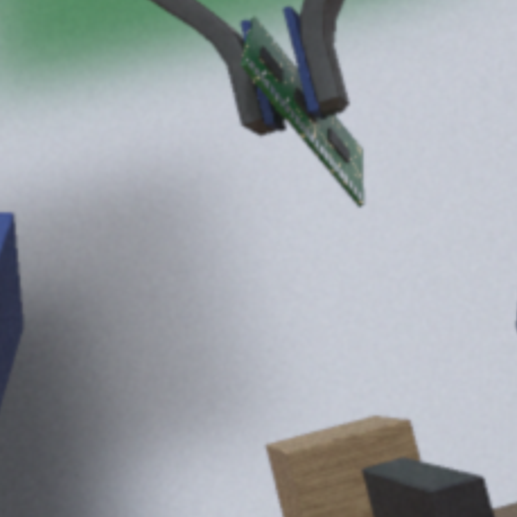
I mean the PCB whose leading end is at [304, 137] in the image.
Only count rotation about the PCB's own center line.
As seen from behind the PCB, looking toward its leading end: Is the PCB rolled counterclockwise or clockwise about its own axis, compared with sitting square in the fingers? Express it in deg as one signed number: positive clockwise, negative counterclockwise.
18

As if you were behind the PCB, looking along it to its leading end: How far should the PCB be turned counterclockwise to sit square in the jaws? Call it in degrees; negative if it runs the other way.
18
